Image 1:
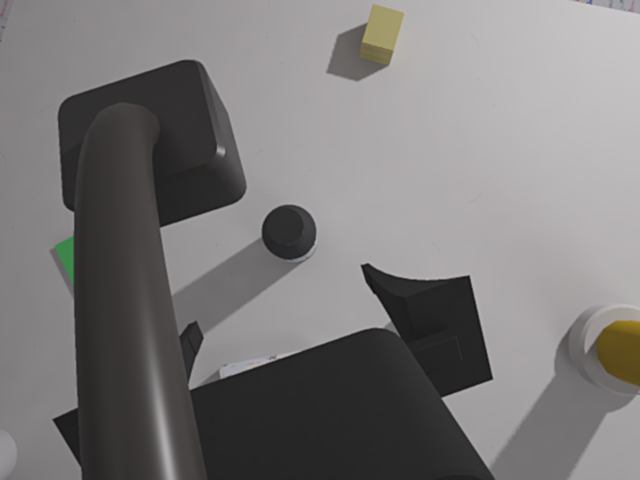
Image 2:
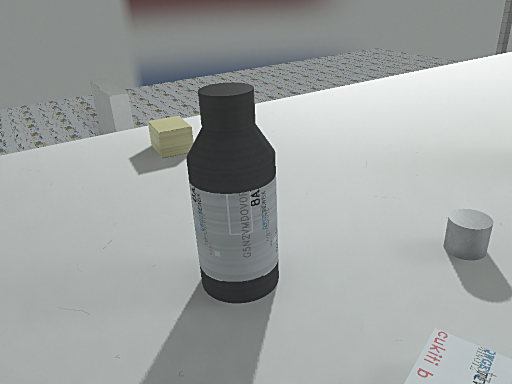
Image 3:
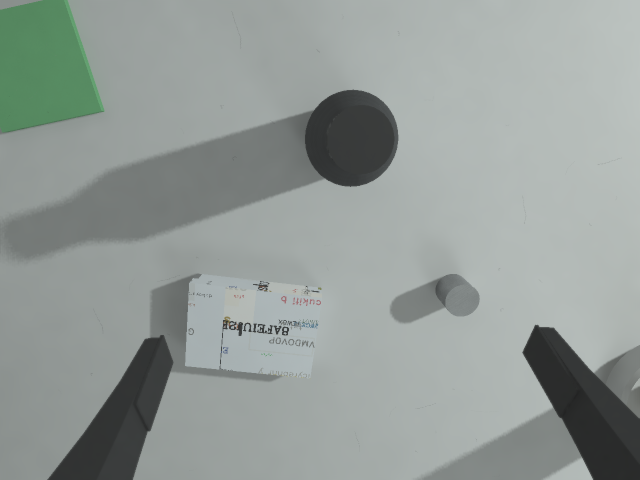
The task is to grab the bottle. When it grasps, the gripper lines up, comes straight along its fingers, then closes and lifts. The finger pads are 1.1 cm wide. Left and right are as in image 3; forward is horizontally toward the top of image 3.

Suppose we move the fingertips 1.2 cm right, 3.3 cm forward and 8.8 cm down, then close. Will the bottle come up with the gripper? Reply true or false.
false
